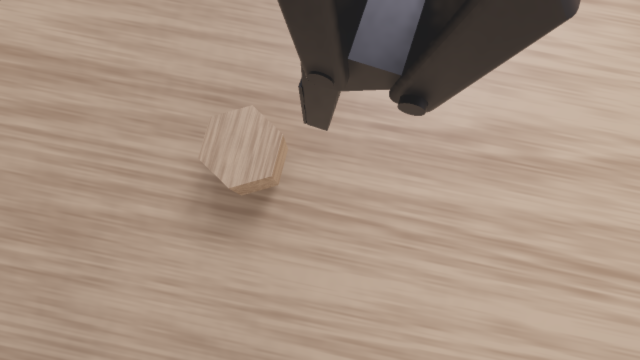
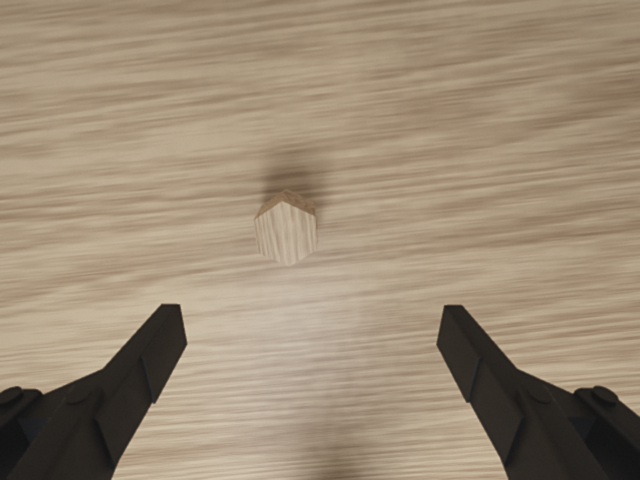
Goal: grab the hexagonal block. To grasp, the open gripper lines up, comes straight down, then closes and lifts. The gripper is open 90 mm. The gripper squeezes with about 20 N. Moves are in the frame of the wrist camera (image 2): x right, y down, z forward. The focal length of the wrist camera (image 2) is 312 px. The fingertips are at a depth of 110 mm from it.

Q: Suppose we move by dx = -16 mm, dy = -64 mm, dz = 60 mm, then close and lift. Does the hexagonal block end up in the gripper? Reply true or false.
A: false
